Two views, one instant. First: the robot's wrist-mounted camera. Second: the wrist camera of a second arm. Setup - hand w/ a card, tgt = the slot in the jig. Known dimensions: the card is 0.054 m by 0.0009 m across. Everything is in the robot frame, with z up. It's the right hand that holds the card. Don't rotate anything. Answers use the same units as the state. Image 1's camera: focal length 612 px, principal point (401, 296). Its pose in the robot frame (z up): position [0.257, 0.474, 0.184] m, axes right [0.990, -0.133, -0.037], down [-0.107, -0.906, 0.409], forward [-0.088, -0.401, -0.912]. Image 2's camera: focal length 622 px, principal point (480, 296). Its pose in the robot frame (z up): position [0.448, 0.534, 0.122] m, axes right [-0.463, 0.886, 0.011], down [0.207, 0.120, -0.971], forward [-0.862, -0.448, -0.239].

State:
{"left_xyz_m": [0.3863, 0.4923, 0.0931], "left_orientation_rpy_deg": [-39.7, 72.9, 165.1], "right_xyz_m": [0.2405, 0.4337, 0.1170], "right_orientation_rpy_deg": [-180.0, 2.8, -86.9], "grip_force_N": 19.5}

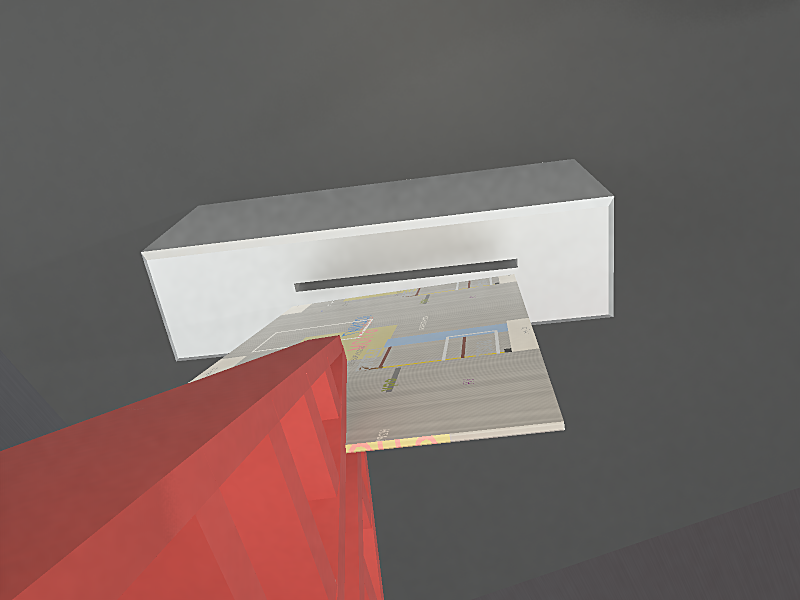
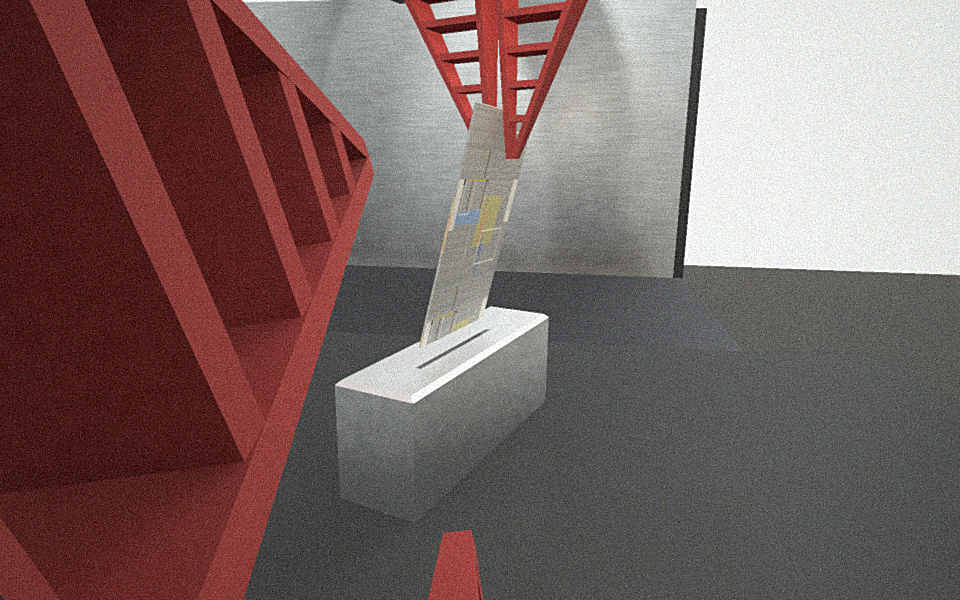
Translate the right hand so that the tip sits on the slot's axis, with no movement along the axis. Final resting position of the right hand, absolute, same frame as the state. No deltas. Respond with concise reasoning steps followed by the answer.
Now at [0.2405, 0.4337, 0.1170]
Move by [0.0009, 0.0018, 0.0000]
x: 0.2405 + 0.0009 = 0.2414
y: 0.4337 + 0.0018 = 0.4355
z: 0.1170 + 0.0000 = 0.1170
Answer: [0.2414, 0.4355, 0.1170]
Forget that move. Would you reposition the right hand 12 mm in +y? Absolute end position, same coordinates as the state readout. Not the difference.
[0.2405, 0.4457, 0.1170]
